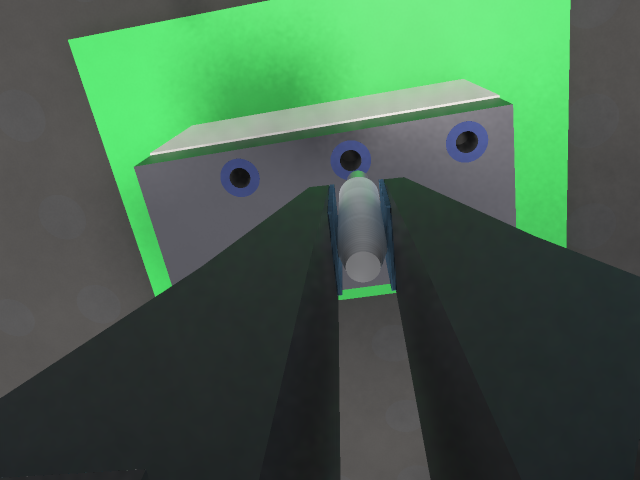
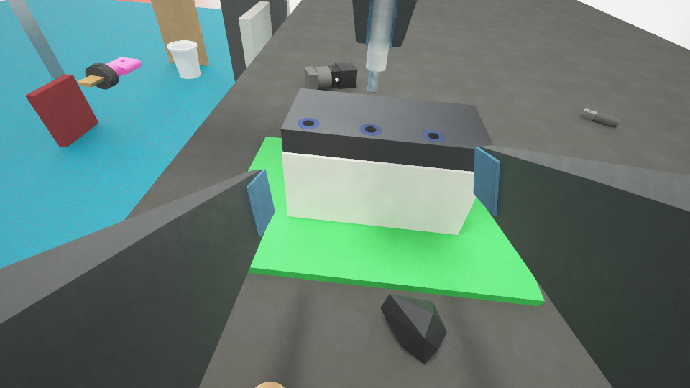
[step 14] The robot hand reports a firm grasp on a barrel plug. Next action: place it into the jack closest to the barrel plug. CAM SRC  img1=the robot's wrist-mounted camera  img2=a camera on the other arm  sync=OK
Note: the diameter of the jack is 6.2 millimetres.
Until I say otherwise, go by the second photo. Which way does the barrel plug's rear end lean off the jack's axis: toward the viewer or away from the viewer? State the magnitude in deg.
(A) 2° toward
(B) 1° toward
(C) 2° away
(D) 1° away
C
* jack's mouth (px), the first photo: (350, 160)
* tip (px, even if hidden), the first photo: (357, 180)
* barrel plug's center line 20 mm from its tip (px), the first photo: (359, 210)
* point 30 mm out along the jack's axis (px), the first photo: (352, 192)
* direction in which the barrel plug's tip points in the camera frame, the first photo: [0.05, -0.43, 0.90]
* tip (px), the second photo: (372, 91)
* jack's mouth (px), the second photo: (370, 129)
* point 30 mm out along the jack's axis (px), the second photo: (378, 72)
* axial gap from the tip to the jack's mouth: 20.8 mm
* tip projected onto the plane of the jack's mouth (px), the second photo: (367, 129)
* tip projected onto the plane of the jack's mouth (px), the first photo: (356, 159)
